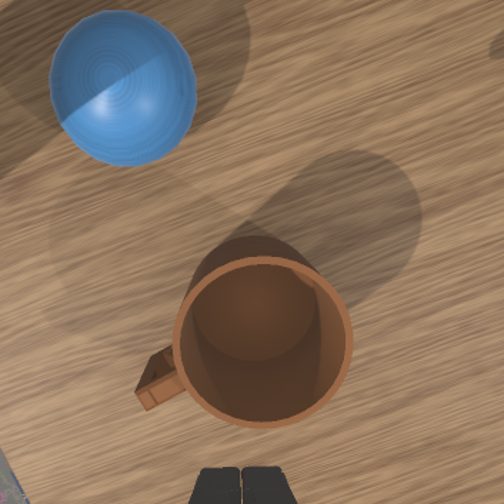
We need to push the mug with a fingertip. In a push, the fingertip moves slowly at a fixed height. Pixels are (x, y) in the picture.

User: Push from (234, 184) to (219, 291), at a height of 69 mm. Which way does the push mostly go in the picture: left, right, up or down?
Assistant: down

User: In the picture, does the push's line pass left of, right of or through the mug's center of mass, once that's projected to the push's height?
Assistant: Left of it

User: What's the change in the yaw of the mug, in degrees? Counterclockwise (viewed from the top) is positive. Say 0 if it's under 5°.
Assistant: 6
